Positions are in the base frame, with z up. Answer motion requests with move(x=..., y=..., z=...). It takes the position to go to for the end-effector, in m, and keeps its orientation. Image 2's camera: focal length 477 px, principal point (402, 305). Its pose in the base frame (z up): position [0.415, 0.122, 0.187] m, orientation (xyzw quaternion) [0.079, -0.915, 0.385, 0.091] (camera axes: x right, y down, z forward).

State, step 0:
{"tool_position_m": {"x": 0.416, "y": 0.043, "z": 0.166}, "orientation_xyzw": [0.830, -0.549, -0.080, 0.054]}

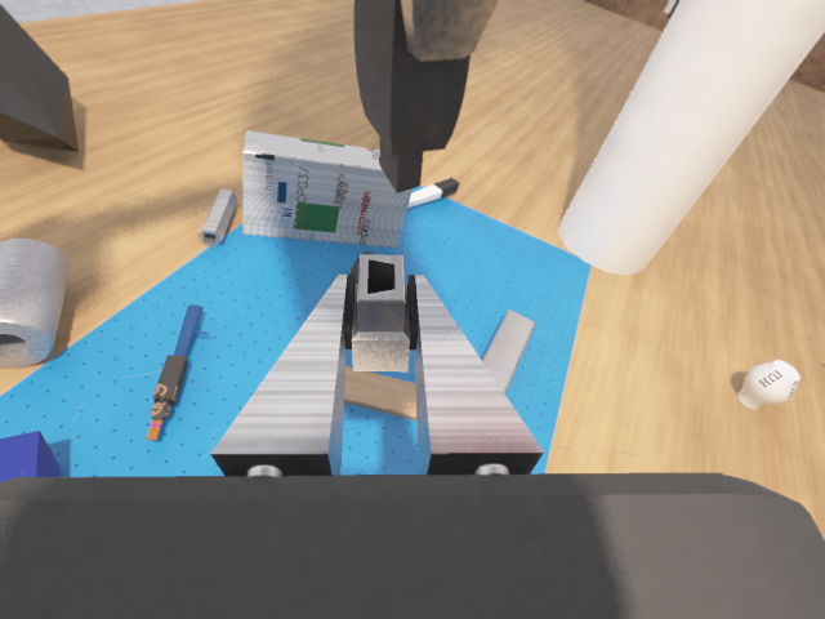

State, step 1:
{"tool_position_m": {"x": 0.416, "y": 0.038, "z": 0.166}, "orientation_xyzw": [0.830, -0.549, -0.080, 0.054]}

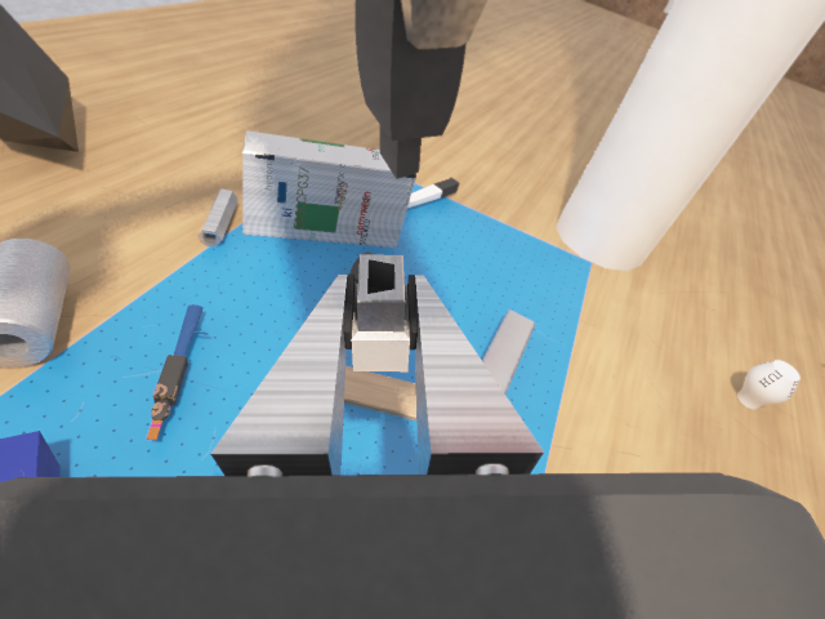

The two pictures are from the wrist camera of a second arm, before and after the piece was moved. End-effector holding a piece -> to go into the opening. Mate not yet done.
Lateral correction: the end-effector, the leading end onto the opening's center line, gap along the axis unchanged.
move(x=0.419, y=0.039, z=0.165)
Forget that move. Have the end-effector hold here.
move(x=0.416, y=0.038, z=0.166)
